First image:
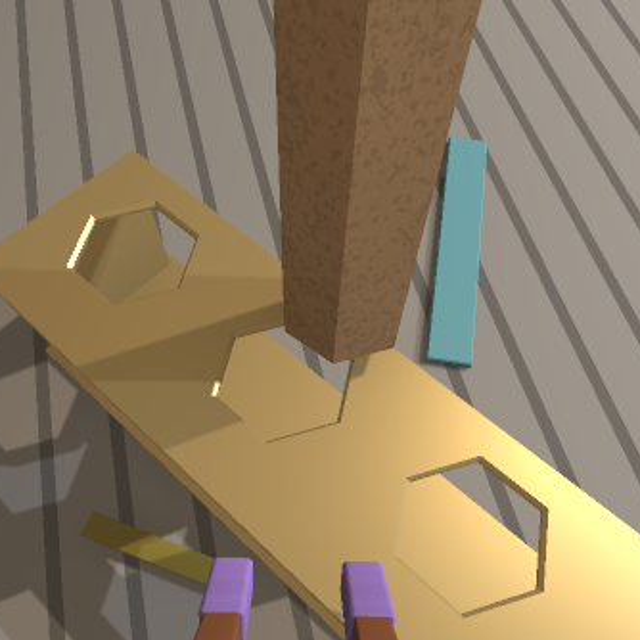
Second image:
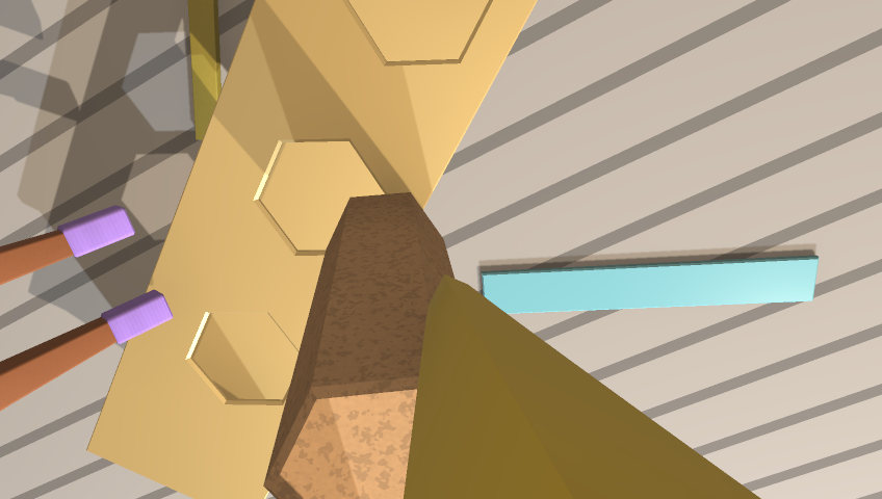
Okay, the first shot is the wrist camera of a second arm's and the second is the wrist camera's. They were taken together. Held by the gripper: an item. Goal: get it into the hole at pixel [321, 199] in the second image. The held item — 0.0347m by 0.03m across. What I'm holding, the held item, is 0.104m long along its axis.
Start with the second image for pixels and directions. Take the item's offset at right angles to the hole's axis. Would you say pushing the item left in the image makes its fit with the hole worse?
No
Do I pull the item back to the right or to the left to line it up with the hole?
left
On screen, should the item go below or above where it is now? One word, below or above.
above
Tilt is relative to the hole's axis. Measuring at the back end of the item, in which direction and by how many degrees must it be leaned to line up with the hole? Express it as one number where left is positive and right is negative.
+9°
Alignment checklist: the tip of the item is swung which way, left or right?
left
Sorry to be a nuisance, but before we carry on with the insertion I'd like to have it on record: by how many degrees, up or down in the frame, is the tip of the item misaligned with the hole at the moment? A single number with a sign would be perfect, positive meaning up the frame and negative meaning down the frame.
-3°
